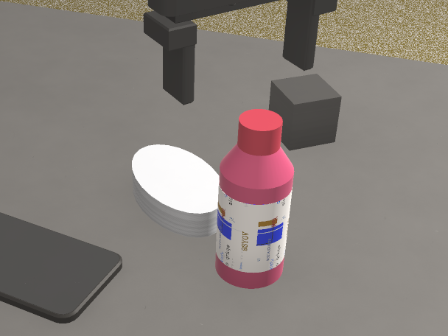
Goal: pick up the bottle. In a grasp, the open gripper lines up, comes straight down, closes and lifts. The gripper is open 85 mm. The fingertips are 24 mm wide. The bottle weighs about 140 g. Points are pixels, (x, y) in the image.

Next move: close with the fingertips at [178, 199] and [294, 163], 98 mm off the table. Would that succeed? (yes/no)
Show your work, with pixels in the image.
Way in: clear.
The fingers overlap it by 24 mm from their tips.
They only catch its edge, so the first finger pushes it aside.
Answer: no
